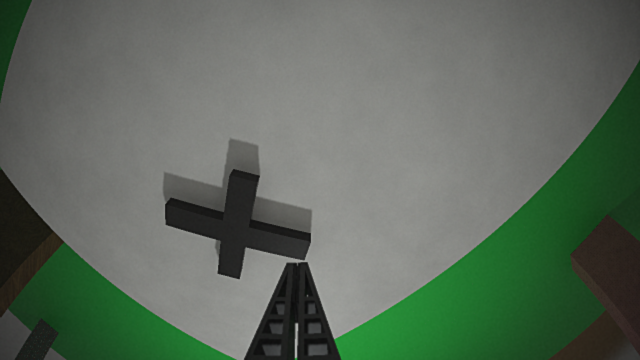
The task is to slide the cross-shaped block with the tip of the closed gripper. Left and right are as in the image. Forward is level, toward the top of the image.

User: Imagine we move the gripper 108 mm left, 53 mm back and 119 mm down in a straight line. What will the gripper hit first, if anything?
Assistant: The cross-shaped block
